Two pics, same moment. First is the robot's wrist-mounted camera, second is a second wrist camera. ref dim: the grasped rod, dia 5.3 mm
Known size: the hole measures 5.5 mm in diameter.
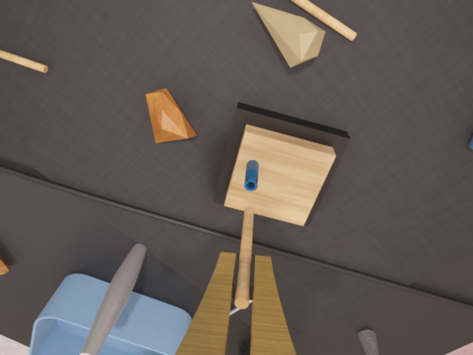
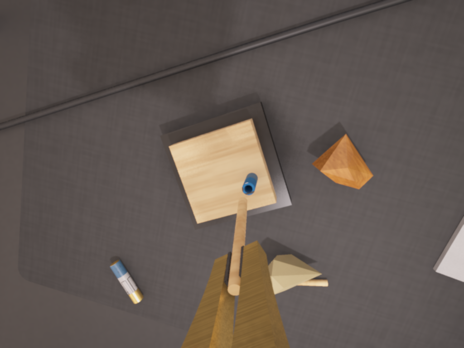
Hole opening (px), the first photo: [250, 185]
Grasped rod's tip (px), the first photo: [249, 210]
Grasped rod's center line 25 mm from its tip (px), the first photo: [247, 234]
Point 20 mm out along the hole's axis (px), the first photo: [249, 203]
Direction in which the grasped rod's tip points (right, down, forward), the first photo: [0.07, -0.37, 0.92]
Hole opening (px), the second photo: [248, 189]
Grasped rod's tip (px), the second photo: [242, 201]
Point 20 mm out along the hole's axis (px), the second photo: [245, 198]
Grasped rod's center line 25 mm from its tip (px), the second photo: [240, 223]
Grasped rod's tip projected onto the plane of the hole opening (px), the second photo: [247, 188]
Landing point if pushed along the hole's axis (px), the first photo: [251, 186]
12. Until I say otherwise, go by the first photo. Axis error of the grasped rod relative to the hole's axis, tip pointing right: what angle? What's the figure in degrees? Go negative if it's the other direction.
0
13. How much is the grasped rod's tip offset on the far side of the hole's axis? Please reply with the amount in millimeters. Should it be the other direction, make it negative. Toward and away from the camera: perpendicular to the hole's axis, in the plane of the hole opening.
1
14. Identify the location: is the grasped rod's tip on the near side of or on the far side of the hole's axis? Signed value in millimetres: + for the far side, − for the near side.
1
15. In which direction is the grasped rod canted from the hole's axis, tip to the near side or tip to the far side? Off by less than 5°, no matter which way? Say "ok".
Far side
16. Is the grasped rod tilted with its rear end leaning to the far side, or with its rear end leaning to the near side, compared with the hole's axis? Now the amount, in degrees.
9° to the near side
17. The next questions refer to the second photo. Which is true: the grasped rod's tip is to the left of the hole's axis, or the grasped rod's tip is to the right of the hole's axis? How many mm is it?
1 mm left
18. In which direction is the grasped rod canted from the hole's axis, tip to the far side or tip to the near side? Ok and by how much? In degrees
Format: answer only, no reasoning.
6° to the near side
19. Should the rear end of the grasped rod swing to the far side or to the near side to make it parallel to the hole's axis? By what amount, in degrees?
6° to the near side
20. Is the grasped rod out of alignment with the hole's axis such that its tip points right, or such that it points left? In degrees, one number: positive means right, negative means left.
-6
